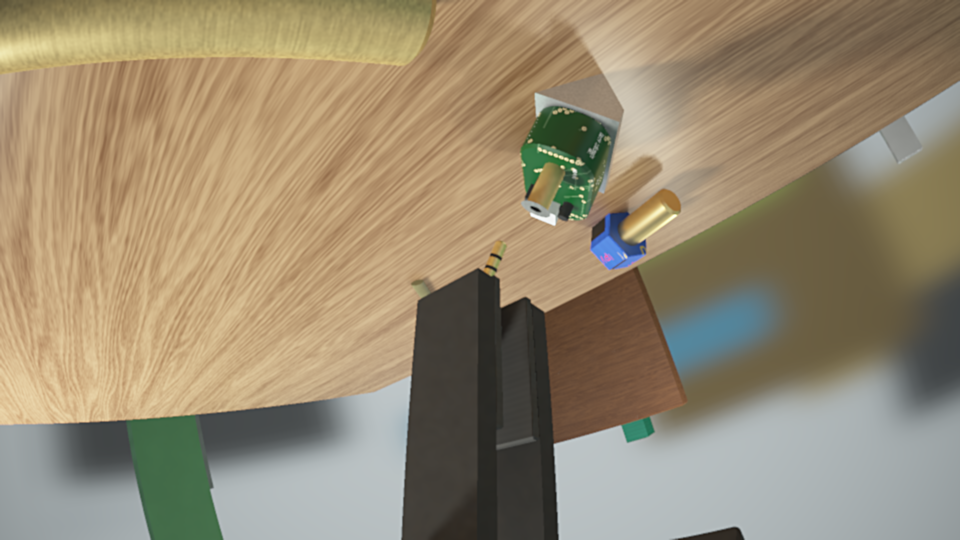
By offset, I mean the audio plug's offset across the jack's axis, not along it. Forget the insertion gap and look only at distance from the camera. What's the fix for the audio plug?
Move it away from the camera.
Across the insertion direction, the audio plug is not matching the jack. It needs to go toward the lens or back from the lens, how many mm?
Back from the lens, 9 mm.
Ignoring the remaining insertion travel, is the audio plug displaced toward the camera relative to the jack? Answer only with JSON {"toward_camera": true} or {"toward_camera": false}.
{"toward_camera": true}
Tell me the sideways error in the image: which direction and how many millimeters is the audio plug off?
Left, 4 mm
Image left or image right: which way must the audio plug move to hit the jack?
Image right
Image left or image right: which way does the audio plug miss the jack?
Image left
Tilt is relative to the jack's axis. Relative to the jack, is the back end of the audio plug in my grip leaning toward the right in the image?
Yes
